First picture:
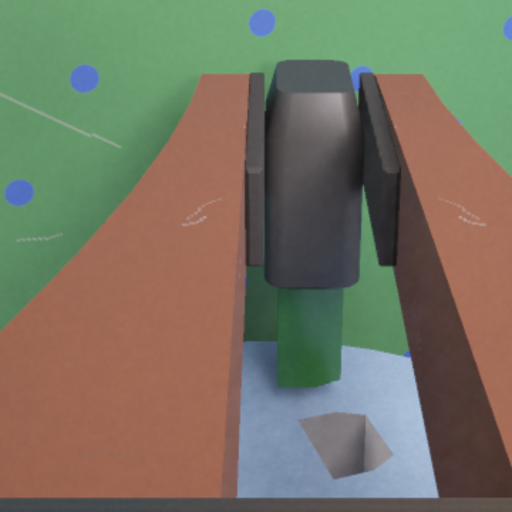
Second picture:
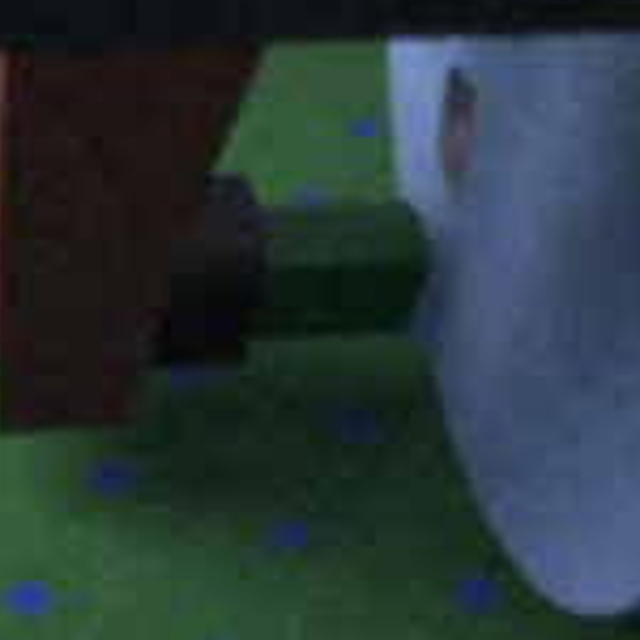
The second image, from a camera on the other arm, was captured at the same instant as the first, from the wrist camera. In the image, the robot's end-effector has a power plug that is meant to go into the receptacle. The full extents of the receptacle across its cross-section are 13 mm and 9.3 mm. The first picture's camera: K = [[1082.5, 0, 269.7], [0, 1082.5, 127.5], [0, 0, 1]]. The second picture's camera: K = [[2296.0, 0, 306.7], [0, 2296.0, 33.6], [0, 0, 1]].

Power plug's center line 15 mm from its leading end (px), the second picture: (265, 267)
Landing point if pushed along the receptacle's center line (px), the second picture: (437, 259)
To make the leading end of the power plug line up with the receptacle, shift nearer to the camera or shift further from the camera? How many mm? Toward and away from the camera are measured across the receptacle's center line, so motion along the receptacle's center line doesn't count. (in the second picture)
9 mm nearer
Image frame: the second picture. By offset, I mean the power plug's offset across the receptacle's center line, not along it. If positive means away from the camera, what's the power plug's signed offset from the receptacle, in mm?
+9 mm
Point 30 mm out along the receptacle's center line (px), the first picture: (353, 238)
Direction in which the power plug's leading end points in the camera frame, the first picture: [0.00, 0.93, 0.36]
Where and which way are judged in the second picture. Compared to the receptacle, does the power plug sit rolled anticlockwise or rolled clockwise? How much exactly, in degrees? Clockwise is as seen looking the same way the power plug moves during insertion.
19° clockwise
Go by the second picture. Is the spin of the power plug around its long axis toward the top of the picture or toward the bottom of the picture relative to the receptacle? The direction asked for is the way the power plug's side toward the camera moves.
Down
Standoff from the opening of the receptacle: 3 mm
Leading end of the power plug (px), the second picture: (412, 260)
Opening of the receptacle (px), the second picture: (455, 130)
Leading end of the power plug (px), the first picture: (307, 363)
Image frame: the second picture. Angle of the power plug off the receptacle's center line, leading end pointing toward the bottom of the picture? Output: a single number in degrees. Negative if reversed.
0
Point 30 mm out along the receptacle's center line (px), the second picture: (149, 143)
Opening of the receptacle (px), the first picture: (347, 441)
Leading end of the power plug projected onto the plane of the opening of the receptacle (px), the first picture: (307, 378)
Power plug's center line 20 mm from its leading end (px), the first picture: (310, 238)
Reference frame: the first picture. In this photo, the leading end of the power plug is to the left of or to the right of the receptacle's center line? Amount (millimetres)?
6 mm left
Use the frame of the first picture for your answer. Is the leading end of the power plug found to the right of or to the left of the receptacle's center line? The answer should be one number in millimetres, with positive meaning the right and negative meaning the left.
-6
